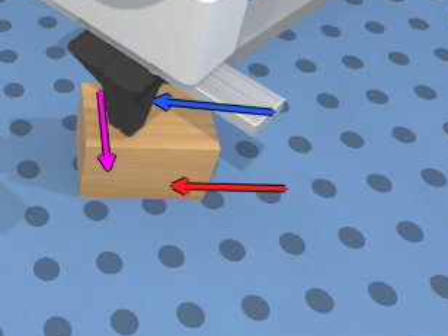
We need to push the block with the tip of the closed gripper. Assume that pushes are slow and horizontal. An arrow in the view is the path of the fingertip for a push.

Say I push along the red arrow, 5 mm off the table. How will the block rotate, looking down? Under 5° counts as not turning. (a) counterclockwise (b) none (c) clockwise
c
